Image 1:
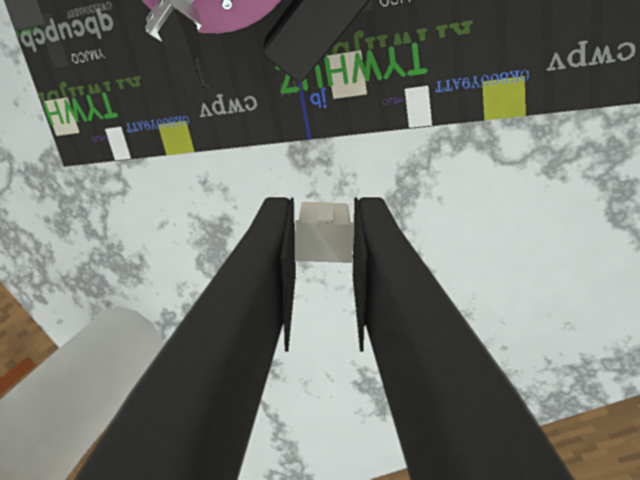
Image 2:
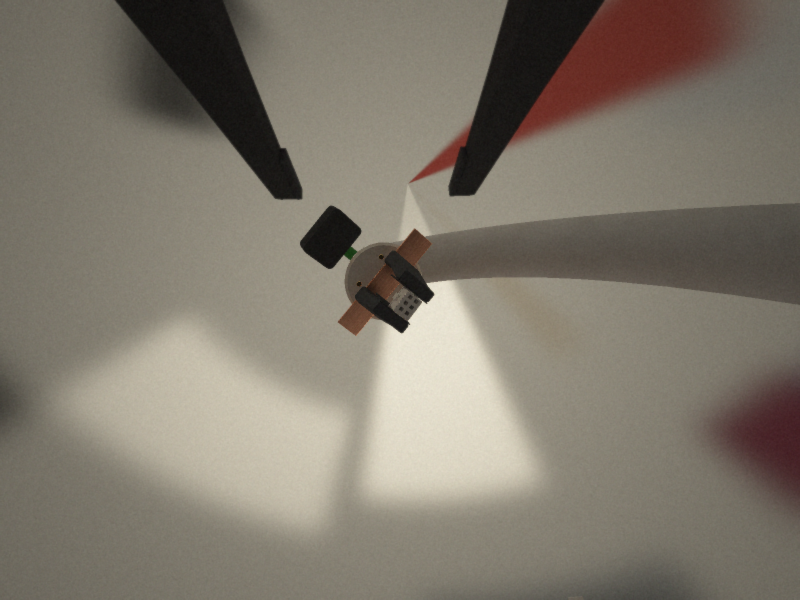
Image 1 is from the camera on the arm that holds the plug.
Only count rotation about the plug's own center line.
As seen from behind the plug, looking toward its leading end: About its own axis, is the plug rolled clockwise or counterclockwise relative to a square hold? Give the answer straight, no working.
clockwise
